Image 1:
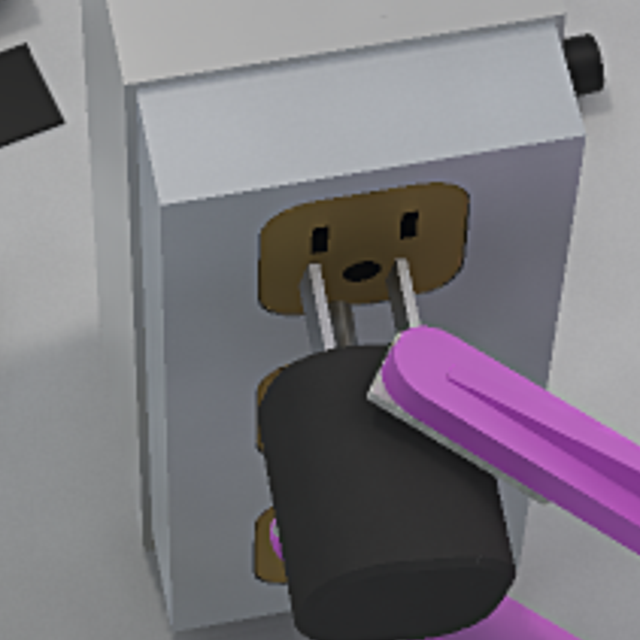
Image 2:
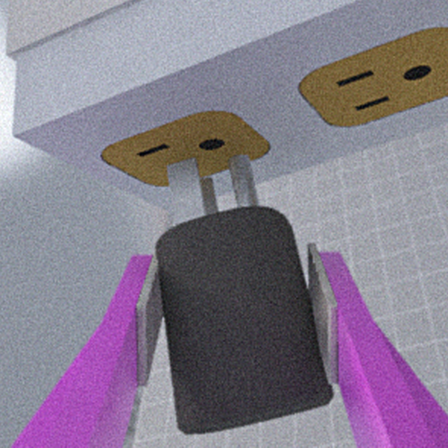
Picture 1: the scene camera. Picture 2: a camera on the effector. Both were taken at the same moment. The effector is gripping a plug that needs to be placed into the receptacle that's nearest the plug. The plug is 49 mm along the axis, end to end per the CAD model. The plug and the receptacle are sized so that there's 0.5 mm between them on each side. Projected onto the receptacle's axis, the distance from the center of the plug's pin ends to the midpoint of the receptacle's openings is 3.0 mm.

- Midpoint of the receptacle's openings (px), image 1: (363,250)
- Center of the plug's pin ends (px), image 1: (343,286)
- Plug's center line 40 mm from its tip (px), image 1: (395,548)
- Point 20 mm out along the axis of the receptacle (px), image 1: (393,375)
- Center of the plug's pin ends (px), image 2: (212,164)
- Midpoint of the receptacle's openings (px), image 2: (188,152)
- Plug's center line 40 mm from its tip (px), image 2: (250,365)
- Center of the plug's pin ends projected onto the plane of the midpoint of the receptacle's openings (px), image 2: (210,152)
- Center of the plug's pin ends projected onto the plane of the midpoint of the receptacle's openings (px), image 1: (339,268)
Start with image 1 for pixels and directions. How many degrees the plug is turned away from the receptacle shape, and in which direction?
11° clockwise
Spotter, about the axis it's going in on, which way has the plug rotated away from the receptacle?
Clockwise
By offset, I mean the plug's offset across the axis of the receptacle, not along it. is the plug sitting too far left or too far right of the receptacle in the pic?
too far left
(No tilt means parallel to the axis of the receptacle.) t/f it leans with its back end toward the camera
false
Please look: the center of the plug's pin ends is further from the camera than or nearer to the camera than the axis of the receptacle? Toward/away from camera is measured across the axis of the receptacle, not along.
Further
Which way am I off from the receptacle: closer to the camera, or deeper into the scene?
Deeper into the scene.
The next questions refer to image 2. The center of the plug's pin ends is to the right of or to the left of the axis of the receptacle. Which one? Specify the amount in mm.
Right, 5 mm
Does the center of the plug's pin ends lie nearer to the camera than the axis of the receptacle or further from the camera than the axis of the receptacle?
Further
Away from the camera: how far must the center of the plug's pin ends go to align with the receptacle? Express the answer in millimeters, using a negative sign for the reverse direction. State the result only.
-1
